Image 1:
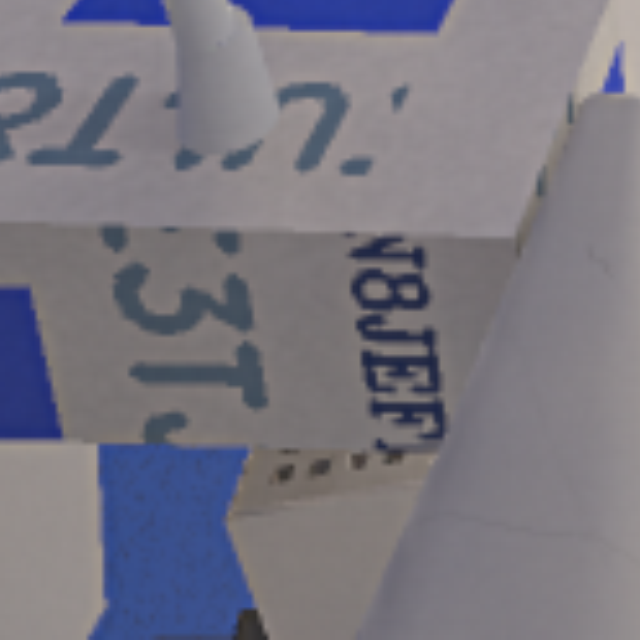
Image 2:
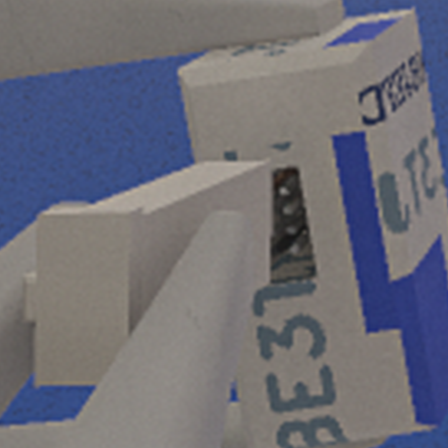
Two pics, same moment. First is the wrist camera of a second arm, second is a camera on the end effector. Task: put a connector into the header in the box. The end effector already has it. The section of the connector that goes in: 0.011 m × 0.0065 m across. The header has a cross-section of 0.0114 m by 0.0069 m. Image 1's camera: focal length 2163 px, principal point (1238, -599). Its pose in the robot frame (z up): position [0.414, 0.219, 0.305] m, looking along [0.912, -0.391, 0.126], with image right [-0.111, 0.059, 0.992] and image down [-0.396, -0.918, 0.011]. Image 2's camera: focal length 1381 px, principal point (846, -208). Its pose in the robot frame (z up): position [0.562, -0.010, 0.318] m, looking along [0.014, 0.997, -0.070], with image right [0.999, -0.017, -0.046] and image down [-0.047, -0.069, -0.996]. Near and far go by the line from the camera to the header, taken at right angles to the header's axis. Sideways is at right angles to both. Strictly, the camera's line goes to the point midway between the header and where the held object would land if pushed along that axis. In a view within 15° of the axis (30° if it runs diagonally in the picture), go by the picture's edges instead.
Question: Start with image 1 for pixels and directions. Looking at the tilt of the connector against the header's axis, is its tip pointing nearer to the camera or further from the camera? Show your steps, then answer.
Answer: Tip at (343, 449)
10 mm back along its center line: (387, 579)
If it were straight, that would be at (363, 577)
The difference has a component of 11.4 px nearer to the camera
At about 14.41 px/mm, that's 11.4 / 14.41 = 0.8 mm
Its tail end leans asin(0.8 / 10) = 5° that way, so its tip points further from the camera
So: Further
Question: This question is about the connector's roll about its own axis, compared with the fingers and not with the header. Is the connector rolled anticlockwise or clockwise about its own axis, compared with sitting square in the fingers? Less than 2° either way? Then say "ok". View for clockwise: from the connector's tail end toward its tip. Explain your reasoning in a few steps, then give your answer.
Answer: Across its tip, its midline runs from (240, 467) to (444, 432)
Square in the fingers, that would run from (238, 474) to (446, 424)
So it's rolled about 5° anticlockwise
So: Anticlockwise
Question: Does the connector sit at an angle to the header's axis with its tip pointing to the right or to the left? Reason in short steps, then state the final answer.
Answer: Tip at (343, 449)
10 mm back along its center line: (387, 579)
If it were straight, that would be at (363, 577)
The difference has a component of 23.9 px to the right
At about 19.86 px/mm, that's 23.9 / 19.86 = 1.2 mm
Its tail end leans asin(1.2 / 10) = 7° that way, so its tip points to the left
So: Left
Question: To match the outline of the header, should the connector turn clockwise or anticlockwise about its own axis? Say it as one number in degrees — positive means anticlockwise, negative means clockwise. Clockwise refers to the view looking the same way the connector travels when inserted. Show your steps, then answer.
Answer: Across its tip, its midline runs from (240, 467) to (444, 432)
Matched to the header, that would run from (245, 457) to (441, 442)
So it's rolled about 7° clockwise
So: 7
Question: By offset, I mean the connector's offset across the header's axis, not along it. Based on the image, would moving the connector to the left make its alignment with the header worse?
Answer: No
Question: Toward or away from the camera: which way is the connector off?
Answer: Toward the camera
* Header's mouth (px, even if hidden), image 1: (268, 355)
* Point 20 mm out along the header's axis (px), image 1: (312, 615)
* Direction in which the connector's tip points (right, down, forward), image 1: [-0.09, -0.92, -0.38]
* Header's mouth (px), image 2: (273, 227)
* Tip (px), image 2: (237, 221)
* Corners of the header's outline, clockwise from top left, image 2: (227, 176), (298, 165), (318, 278), (248, 289)
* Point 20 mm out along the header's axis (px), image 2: (177, 317)
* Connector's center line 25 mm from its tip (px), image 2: (84, 297)
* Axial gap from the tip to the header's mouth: 6.8 mm
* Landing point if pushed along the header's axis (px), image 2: (266, 195)
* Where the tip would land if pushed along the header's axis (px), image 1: (329, 358)
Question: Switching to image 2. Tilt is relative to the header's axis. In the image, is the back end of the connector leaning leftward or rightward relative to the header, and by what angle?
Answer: Leftward, 2°
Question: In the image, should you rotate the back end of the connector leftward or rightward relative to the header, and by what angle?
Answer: Rightward, 2°
